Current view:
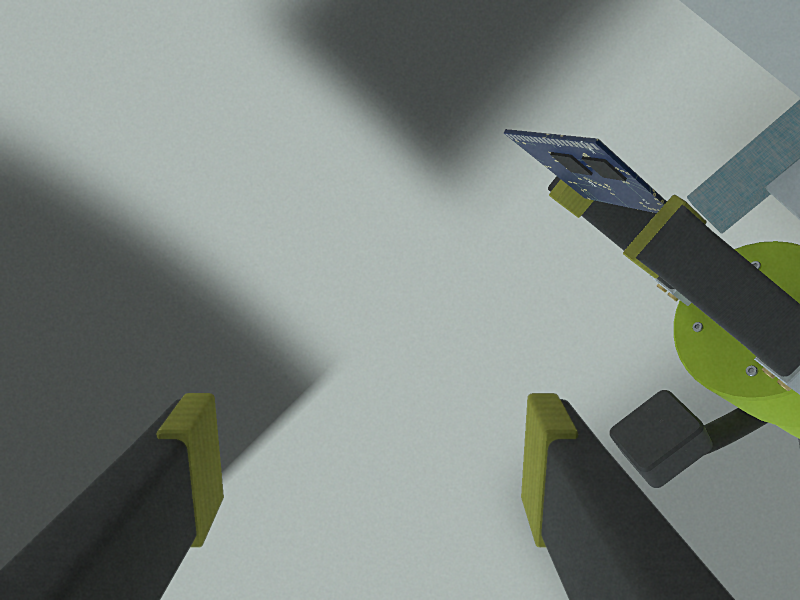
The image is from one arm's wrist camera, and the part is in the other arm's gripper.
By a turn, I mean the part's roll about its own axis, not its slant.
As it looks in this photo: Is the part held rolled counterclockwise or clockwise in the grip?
Counterclockwise
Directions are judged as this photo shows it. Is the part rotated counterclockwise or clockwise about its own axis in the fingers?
Counterclockwise
